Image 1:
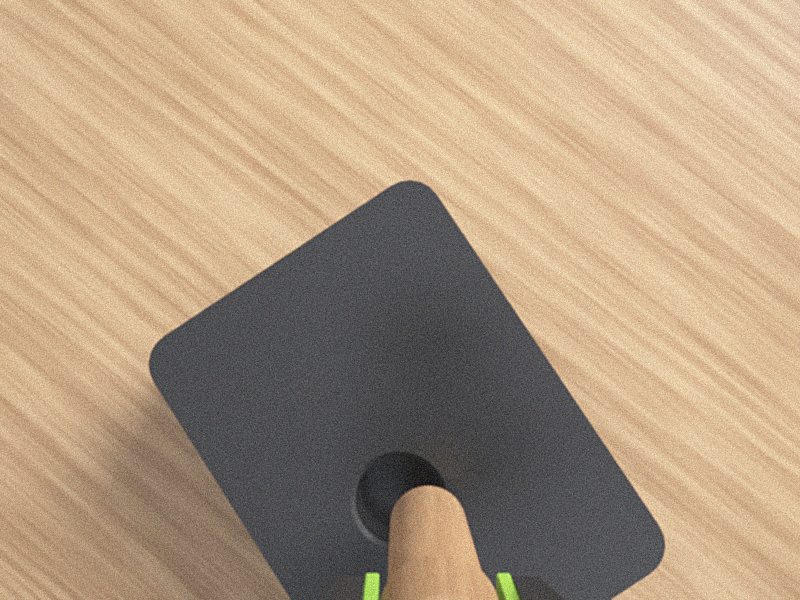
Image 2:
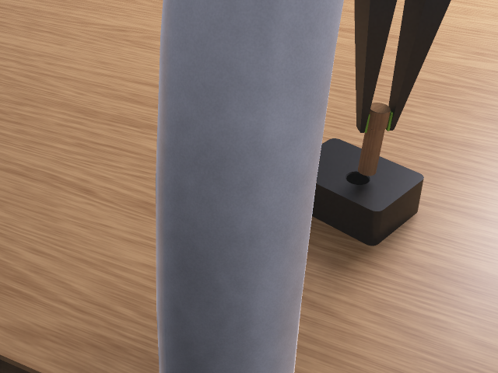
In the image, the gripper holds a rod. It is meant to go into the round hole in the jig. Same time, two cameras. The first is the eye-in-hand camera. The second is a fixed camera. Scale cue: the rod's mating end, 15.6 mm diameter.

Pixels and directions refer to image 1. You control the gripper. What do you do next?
Swing the rod's back end 2° left and 3° up in the image, pivoting on its tip. Shift the rod 6.3 mm left and 2.9 mm up in the image. Then push it straight in.
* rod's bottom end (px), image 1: [427, 523]
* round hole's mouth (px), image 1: [398, 500]
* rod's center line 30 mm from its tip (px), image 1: [434, 575]
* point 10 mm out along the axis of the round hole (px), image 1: [396, 510]
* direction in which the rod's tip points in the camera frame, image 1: [0.00, 0.00, 1.00]
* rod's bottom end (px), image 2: [366, 170]
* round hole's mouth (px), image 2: [357, 178]
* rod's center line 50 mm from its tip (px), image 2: [376, 120]
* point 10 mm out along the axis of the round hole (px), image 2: [358, 168]
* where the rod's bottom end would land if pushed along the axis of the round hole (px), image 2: [365, 179]
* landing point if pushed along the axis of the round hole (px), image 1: [428, 514]
